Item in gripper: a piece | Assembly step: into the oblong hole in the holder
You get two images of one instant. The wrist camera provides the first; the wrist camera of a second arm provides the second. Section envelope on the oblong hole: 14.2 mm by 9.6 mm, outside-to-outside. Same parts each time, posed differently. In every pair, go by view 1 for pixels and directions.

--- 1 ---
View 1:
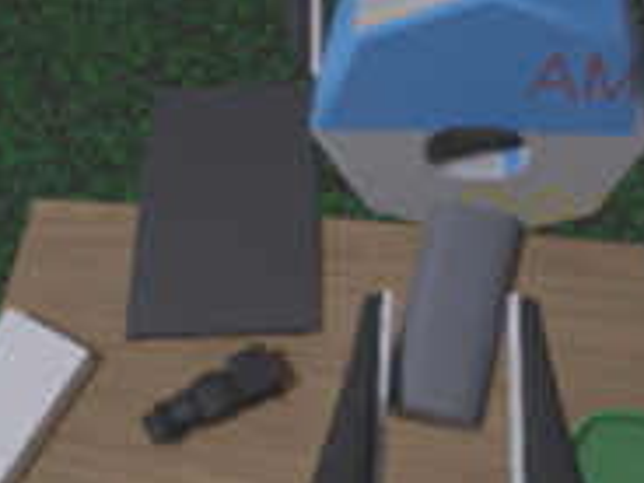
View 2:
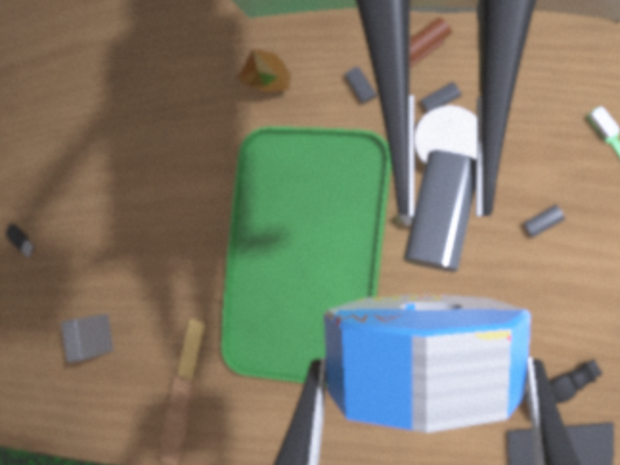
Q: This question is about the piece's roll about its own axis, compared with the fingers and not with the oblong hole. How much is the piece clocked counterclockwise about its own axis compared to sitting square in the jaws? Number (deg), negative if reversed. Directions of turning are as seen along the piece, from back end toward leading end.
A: 0

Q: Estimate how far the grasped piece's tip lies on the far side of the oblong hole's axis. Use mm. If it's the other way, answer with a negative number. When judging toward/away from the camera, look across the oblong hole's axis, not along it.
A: 3

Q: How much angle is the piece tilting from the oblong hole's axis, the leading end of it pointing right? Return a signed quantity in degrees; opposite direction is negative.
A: 13

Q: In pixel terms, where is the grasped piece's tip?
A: (478, 219)

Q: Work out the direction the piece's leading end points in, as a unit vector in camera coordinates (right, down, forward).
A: [0.22, -0.93, 0.29]

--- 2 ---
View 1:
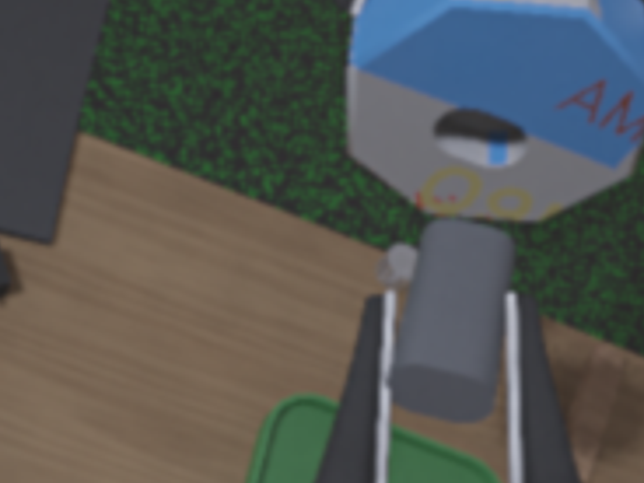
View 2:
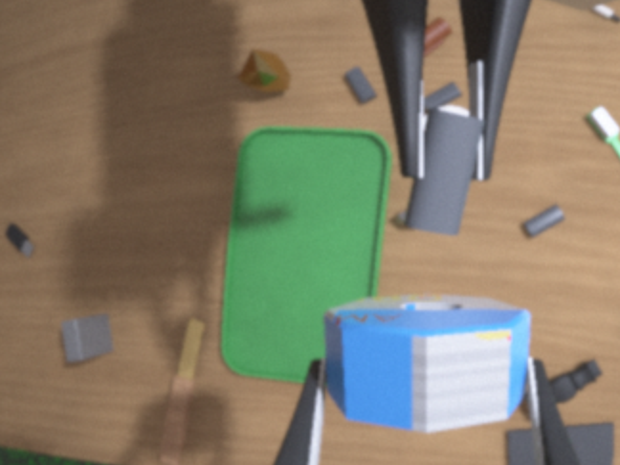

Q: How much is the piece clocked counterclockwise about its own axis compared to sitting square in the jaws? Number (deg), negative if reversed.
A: -11

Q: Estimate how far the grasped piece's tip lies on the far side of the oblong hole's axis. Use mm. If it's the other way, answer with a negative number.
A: 3

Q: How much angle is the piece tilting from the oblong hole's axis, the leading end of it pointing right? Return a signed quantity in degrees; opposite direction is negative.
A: 7

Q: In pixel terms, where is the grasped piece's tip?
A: (468, 247)

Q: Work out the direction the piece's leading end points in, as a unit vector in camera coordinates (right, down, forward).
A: [0.13, -0.69, 0.71]

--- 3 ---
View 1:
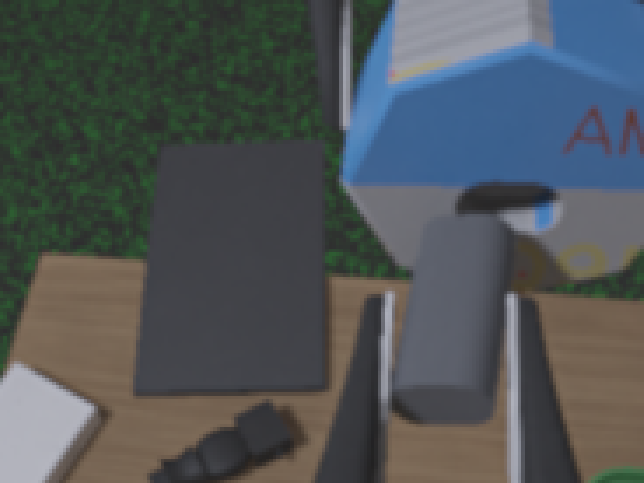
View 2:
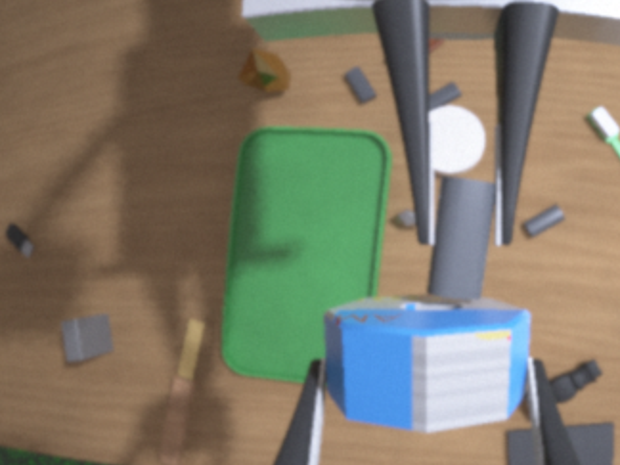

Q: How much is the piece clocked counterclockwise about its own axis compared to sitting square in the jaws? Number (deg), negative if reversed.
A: 12

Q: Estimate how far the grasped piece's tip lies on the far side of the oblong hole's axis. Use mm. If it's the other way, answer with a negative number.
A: 3

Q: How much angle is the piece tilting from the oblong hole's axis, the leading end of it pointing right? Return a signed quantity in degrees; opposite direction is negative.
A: 7

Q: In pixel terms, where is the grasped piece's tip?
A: (469, 236)

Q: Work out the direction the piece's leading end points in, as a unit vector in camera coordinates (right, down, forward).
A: [0.13, -0.79, 0.60]

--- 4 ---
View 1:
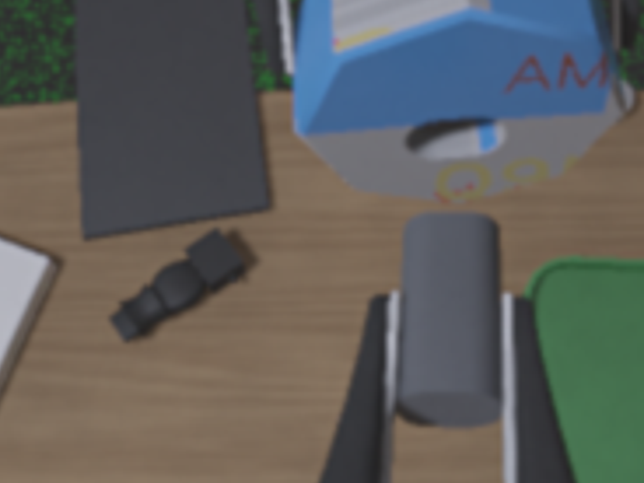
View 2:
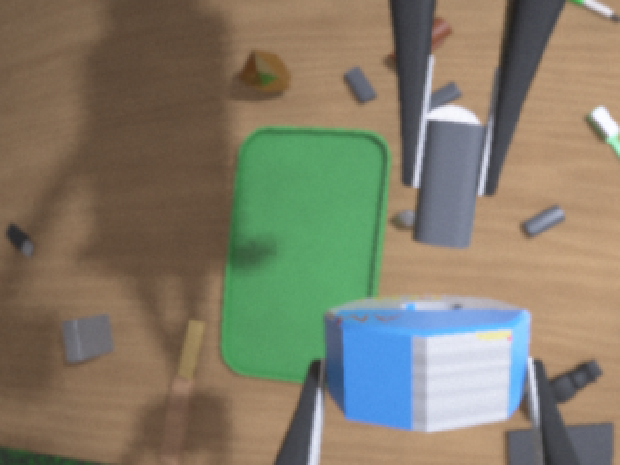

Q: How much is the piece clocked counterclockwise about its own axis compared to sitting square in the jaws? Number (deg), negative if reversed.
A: 0

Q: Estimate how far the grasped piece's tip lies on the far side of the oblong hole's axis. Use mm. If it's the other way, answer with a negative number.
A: 0

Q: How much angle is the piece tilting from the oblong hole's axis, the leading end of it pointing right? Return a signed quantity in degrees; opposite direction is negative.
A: 6

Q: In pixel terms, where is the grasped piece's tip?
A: (452, 232)

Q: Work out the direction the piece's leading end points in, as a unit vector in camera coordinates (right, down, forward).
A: [0.01, -0.83, 0.55]
